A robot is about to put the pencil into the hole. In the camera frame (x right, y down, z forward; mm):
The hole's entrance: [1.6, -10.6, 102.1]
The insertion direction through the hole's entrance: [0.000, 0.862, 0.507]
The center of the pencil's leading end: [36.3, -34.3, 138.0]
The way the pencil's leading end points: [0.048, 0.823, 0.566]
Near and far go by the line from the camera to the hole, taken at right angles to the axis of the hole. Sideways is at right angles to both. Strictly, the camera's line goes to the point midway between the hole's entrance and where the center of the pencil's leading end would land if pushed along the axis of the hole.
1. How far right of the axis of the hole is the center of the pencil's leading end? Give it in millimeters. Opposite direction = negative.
+27.2

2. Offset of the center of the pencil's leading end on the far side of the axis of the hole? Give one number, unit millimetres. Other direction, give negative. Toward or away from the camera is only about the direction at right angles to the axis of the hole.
+48.1

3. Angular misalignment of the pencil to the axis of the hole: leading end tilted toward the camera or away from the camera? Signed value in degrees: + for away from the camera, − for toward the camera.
+4

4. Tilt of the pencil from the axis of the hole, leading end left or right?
Right
